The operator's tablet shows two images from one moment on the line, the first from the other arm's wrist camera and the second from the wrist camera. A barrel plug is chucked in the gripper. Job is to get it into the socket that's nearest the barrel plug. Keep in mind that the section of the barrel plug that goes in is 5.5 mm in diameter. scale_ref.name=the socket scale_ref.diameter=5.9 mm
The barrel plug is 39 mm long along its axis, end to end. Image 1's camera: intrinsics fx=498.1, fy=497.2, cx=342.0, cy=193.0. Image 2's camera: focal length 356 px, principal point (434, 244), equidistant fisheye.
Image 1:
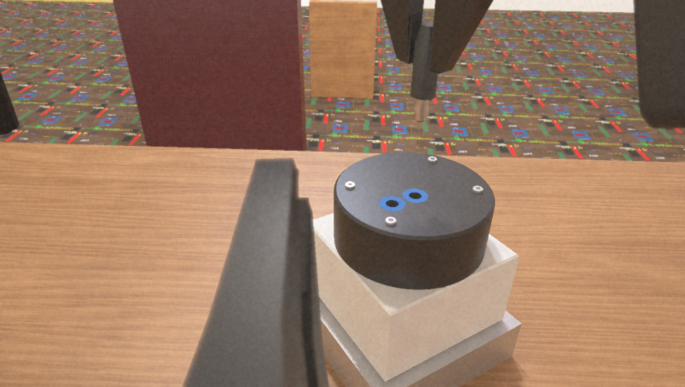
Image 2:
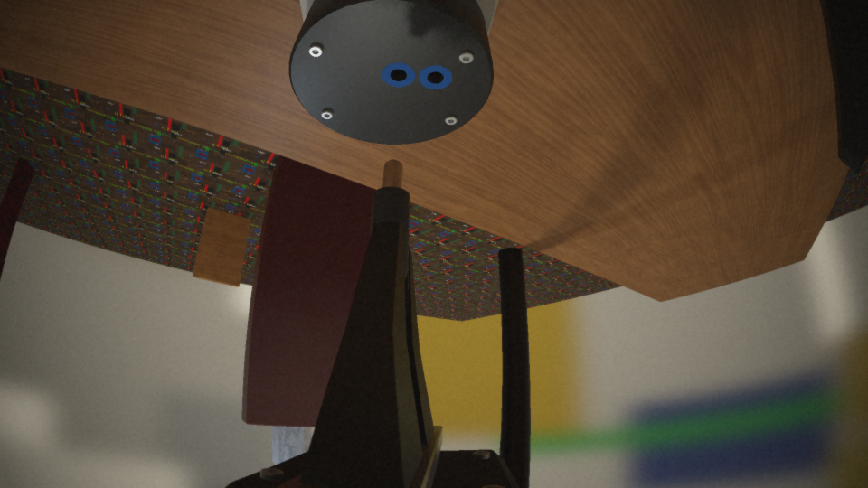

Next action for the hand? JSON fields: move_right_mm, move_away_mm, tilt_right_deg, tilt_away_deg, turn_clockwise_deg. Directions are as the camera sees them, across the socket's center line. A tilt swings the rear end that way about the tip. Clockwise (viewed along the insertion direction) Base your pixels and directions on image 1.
{"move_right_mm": 1.1, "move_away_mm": -0.2, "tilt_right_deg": 0, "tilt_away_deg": 0, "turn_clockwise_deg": 0}
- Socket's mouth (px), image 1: (415, 195)
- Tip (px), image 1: (420, 120)
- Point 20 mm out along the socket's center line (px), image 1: (419, 157)
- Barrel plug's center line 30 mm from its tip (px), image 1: (427, 48)
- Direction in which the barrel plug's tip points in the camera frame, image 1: [-0.01, 0.84, 0.54]
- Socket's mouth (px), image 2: (398, 75)
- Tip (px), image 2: (393, 163)
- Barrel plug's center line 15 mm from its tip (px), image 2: (390, 208)
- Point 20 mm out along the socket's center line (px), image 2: (394, 116)
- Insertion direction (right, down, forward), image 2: [0.00, -0.93, 0.37]
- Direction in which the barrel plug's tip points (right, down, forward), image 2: [0.00, -0.93, 0.36]
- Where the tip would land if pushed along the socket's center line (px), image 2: (400, 77)
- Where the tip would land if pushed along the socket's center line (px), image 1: (412, 195)
